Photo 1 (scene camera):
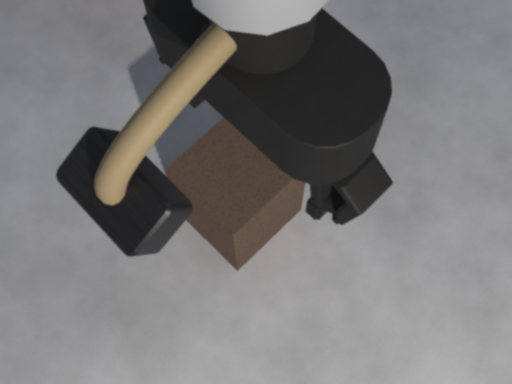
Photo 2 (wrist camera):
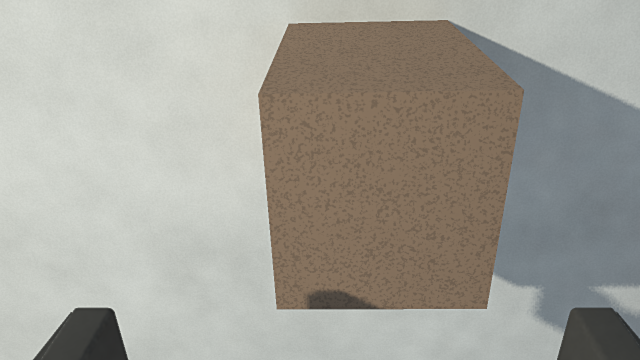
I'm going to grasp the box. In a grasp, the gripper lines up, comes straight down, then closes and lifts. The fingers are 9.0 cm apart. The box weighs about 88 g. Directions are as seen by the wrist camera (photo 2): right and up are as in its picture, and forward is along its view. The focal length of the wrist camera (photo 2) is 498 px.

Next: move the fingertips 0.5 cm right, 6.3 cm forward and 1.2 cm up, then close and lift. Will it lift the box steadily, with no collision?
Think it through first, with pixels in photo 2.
Open fingertips: (213, 250) and (481, 248)
Their height above the table: 6.2 cm
Way in: clear.
The fingers overlap it by 2.5 cm from their tips.
Width at the pads: 6.1 cm
Once gripped, the pads press on it head-on.
Weight: about 88 g
Center of mass: (373, 145), 3.0 cm horizontally from the middle of where it's gripped
The pads can hold that.
Answer: Yes

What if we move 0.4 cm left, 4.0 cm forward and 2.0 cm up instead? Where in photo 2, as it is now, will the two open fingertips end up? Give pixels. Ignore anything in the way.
(167, 234) and (479, 232)

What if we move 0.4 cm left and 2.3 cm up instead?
(108, 239) and (539, 236)
